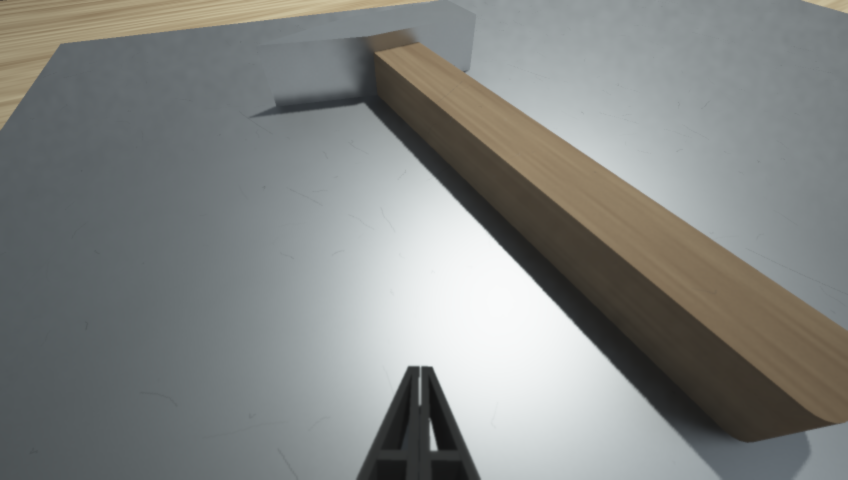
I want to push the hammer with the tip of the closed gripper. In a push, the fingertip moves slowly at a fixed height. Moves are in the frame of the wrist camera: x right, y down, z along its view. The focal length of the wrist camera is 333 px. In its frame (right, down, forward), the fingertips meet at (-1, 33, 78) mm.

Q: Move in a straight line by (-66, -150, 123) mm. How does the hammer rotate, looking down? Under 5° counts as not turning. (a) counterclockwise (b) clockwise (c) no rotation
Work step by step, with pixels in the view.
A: The push goes from (420, 382) to (313, 46).
In the view, it goes mostly up.
The center of mass is at (400, 58). Projected to the push's height, it's at (400, 71).
The push's line passes left of the center of mass.
Pushing up, left of the center of mass, turns it clockwise.
Answer: b

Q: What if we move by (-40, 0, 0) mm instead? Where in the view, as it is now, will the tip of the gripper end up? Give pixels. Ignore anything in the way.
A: (250, 382)
